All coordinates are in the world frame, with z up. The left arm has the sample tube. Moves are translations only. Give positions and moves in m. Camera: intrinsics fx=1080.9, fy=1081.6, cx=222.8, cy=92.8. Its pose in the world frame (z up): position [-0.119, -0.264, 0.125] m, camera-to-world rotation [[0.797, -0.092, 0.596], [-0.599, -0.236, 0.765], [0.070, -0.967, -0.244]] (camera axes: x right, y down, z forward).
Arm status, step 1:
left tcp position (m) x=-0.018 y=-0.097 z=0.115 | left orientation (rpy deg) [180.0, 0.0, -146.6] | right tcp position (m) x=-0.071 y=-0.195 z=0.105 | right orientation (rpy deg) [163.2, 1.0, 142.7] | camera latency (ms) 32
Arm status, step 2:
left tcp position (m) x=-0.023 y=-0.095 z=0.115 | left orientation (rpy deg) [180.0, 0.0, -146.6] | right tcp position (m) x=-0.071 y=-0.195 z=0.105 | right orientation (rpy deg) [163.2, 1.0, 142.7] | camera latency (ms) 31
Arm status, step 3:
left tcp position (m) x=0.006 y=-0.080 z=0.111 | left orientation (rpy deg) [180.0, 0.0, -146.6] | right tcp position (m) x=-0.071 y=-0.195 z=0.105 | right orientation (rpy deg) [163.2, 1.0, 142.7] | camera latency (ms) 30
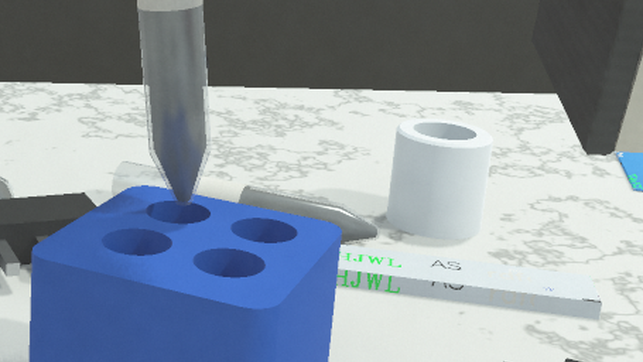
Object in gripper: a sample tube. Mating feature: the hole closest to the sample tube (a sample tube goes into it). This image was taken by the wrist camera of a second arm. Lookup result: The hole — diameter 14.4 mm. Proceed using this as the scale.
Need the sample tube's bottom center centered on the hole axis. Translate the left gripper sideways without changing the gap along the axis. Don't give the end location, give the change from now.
x=-0.001 y=0.001 z=0.000
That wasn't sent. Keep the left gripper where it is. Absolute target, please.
x=0.006 y=-0.080 z=0.111
